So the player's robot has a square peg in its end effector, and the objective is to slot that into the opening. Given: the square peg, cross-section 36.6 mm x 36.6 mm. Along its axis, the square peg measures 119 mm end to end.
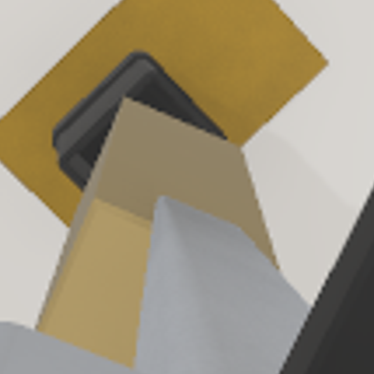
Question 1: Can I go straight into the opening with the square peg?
No. Tilt the square peg's rear end 6° to the right, pivoting on its tip. Twist it 23° clockwise, as seen from its rear end. Then guide it straight in.
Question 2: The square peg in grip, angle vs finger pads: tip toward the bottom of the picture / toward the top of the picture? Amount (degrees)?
0°
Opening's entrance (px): (150, 163)
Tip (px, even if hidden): (158, 178)
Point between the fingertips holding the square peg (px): (155, 306)
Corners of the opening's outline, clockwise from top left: (67, 163), (153, 80), (233, 164), (148, 244)
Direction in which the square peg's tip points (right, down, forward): [0.03, -0.27, 0.96]
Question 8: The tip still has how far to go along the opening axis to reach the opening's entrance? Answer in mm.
Unclear when looking along the axis: probably 11 to 44 mm. A side view would help.
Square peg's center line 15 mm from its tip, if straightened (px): (163, 188)
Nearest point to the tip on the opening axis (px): (157, 178)
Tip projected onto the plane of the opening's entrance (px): (151, 163)
